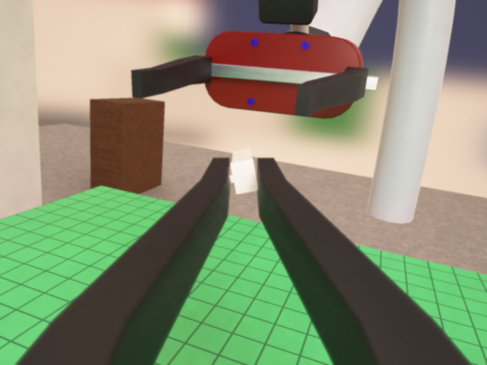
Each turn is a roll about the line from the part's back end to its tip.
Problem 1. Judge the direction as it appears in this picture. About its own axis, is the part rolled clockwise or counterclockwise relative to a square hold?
counterclockwise
